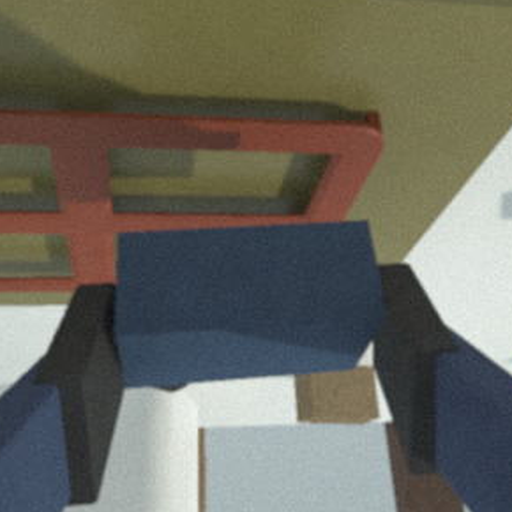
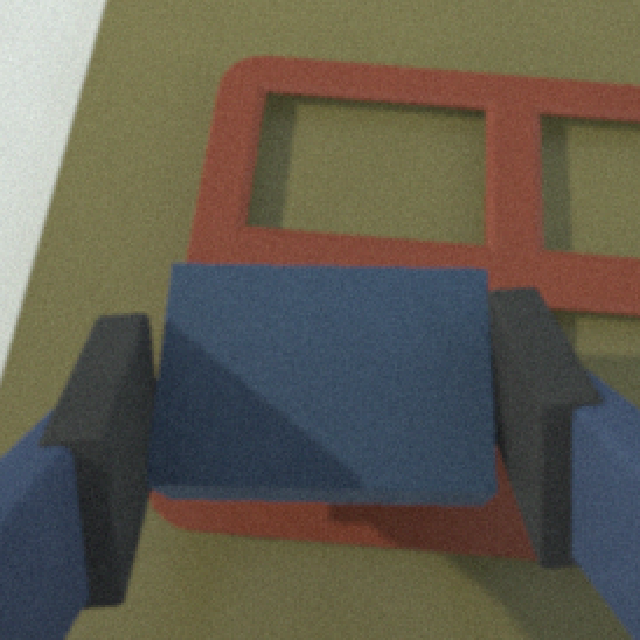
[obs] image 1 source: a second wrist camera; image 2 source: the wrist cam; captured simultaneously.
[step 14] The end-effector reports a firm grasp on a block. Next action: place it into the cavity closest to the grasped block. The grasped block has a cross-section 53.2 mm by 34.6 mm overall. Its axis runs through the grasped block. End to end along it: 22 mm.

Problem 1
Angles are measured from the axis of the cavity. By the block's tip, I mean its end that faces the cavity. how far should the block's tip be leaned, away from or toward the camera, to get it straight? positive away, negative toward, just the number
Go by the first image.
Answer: -2.5°
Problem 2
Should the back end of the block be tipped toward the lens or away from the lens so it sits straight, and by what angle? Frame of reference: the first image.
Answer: Away from the lens, 2.5°
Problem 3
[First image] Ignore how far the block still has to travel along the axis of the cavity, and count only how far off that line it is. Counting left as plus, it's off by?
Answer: -5.3 mm
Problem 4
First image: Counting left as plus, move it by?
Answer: 5.3 mm
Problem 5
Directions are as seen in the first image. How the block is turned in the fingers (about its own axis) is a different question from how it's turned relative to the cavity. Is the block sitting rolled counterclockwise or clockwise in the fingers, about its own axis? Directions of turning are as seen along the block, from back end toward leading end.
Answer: Clockwise
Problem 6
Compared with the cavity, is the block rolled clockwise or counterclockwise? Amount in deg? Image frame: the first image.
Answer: Counterclockwise, 3.1°
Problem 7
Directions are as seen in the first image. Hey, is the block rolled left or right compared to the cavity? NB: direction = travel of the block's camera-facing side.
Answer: Left
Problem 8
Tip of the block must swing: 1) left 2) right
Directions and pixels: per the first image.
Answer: 2
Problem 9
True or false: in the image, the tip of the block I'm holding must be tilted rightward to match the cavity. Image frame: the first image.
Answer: True
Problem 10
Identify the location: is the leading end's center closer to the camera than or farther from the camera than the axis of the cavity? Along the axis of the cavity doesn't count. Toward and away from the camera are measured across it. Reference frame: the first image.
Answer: Closer
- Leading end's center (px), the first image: [240, 260]
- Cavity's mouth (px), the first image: [217, 188]
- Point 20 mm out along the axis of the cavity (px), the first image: [218, 261]
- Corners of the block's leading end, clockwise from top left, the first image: [117, 231], [368, 219], [339, 283], [127, 296]
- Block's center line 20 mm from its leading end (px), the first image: [248, 347]
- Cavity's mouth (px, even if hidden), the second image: [354, 374]
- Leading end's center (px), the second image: [330, 397]
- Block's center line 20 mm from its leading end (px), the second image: [325, 373]
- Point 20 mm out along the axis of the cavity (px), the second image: [356, 346]
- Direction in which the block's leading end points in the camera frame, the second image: [0.00, 0.49, 0.87]
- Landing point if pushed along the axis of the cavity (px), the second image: [330, 426]
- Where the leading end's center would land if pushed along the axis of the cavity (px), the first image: [237, 169]
